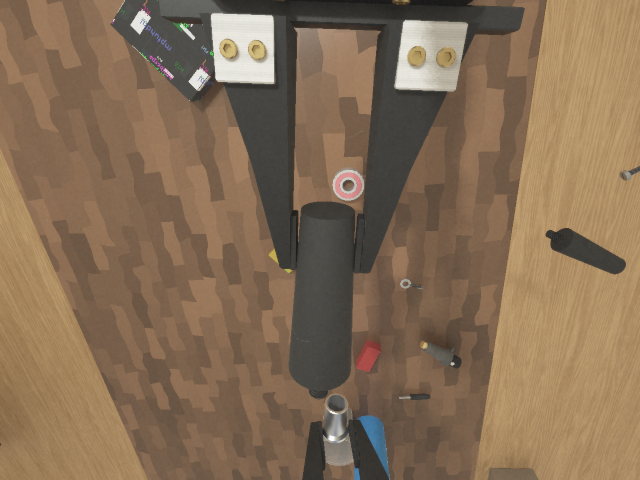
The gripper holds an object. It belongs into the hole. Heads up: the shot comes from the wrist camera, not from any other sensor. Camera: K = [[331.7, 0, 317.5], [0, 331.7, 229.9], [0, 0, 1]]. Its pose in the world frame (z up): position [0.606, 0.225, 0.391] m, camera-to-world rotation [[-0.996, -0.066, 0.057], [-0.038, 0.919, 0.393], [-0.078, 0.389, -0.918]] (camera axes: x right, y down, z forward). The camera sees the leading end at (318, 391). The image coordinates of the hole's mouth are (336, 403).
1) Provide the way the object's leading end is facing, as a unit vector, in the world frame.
[0.00, 1.00, -0.01]
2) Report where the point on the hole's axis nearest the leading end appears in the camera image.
(339, 370)
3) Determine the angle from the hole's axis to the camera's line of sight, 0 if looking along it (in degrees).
39 deg
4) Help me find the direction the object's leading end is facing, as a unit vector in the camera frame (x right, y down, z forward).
[-0.04, 0.92, 0.40]
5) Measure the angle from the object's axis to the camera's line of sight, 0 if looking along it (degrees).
41 deg
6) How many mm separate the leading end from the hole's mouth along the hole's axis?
25 mm
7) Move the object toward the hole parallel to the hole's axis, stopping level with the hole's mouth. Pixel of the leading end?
(316, 424)
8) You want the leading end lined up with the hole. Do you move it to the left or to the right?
Right
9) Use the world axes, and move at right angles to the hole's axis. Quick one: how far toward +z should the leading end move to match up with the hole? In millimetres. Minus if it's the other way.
-14
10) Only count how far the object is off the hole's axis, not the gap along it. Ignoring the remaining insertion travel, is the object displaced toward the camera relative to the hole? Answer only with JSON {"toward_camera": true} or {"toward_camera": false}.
{"toward_camera": true}
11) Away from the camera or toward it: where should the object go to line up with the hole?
Away from it
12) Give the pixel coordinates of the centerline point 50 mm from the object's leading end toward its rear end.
(322, 309)
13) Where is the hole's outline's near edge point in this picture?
(336, 411)
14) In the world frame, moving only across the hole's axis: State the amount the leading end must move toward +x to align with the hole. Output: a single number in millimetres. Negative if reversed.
-10
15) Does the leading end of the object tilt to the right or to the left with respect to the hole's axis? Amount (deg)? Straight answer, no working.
0 deg
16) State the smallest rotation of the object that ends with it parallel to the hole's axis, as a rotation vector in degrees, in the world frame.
[0, 0, 0]
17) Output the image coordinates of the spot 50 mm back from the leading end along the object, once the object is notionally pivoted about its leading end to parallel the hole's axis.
(322, 309)
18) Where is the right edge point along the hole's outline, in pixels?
(346, 404)
